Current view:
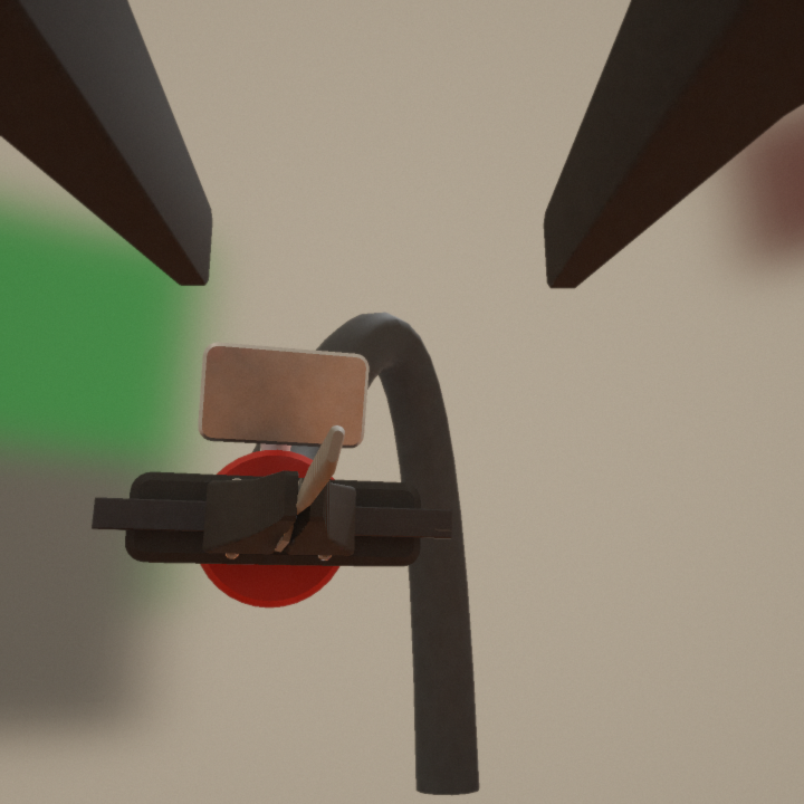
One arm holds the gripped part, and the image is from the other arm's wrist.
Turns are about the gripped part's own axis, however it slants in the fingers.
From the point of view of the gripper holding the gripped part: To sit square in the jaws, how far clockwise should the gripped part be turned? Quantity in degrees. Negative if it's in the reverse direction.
13.4
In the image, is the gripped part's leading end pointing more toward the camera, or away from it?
toward
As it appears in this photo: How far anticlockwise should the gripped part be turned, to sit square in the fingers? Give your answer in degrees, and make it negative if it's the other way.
13.4
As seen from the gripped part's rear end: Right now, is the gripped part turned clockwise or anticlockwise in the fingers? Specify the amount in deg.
13.4° anticlockwise
